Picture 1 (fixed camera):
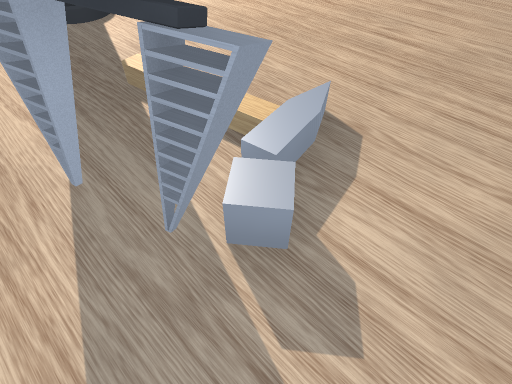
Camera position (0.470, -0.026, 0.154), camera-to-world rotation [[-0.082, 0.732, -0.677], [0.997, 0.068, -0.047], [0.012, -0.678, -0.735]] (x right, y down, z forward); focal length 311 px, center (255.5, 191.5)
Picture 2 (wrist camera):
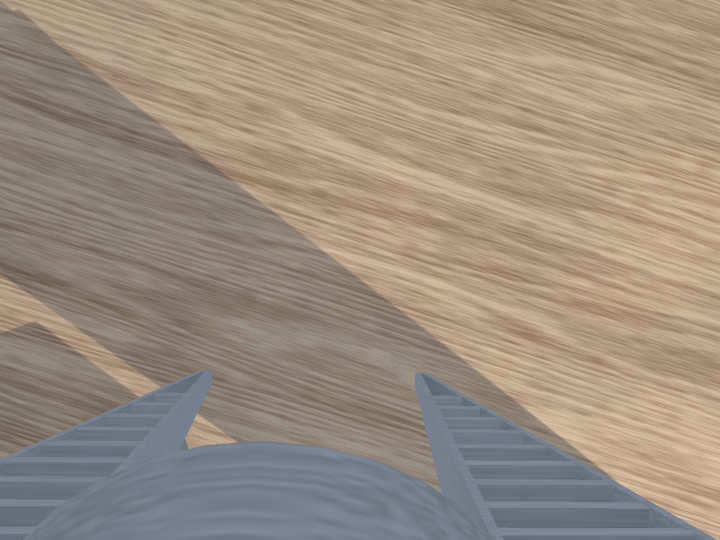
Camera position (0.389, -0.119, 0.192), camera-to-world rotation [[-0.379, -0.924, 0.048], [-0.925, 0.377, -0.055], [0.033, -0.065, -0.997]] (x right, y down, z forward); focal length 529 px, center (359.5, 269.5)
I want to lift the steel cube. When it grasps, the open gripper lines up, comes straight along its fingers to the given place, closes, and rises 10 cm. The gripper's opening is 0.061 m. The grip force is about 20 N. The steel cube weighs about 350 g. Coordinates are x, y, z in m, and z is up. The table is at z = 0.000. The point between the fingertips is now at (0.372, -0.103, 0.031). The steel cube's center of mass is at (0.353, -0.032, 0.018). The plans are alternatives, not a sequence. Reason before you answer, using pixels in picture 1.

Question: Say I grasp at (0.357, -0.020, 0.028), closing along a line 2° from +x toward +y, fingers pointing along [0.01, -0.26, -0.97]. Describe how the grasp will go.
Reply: Open fingertips: (282, 245) and (280, 160)
Their height above the table: 0.028 m
Way in: clear.
The fingers overlap it by 0.009 m from their tips.
Width at the pads: 0.035 m
Once gripped, the pads press on it head-on.
Weight: about 350 g
Center of mass: (260, 203)
The pads can hold that.
Answer: It's held firmly, and lifts cleanly.

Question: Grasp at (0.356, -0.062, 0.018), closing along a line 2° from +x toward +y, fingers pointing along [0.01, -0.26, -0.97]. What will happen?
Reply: Open fingertips: (198, 249) and (214, 167)
Their height above the table: 0.018 m
Way in: clear.
Between the pads: nothing. They close 0.004 m to the side of it.
Answer: The fingers miss it, and close on air.

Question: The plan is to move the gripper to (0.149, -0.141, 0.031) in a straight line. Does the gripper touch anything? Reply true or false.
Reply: Path of the gripper's tip: (121, 205) to (167, 34)
Height above the table: 0.031 m to 0.031 m
Nothing is in the way.
Answer: false
